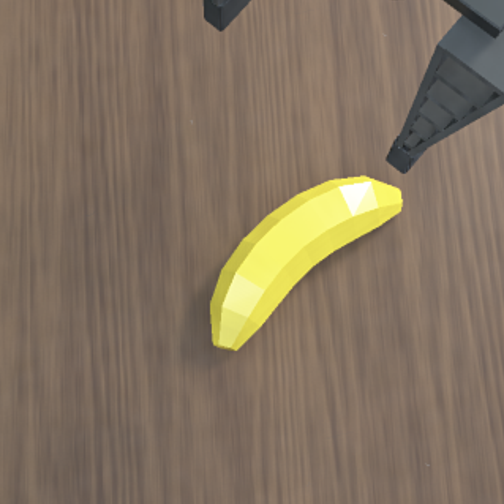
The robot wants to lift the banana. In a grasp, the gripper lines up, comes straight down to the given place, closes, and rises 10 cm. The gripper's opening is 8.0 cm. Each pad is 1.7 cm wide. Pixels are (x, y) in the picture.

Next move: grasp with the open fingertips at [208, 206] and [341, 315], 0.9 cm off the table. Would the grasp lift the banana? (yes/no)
yes
